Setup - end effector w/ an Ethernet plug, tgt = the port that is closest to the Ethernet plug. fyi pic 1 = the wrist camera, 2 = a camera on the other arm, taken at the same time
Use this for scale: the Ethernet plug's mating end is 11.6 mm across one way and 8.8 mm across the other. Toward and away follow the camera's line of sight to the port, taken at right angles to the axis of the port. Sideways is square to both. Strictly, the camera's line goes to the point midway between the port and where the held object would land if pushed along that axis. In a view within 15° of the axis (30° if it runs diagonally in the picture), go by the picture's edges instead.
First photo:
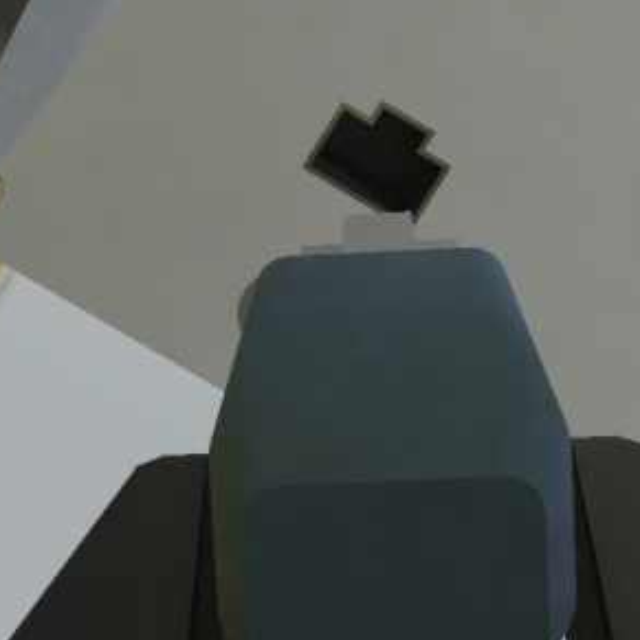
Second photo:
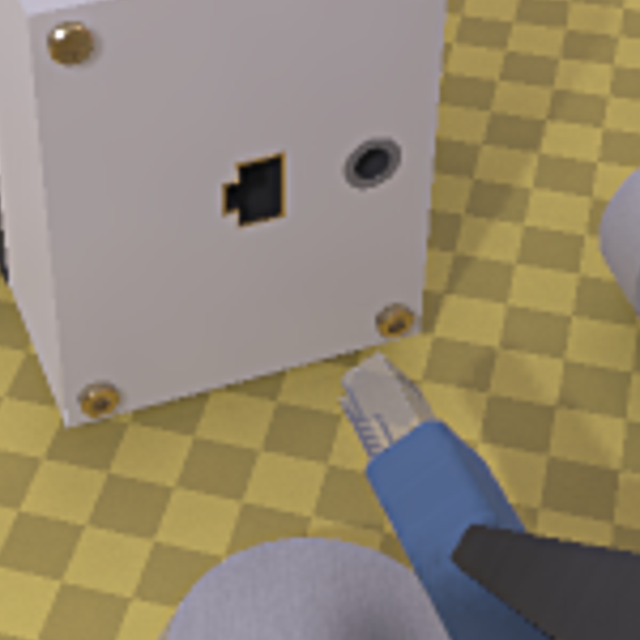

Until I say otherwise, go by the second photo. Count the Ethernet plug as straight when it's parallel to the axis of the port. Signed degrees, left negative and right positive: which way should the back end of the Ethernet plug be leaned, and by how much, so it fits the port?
+2°

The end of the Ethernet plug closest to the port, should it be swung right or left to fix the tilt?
It should be swung left.

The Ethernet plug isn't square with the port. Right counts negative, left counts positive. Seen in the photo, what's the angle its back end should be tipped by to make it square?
-2°

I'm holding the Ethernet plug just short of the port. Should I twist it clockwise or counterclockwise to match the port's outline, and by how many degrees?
Clockwise, 34 degrees.
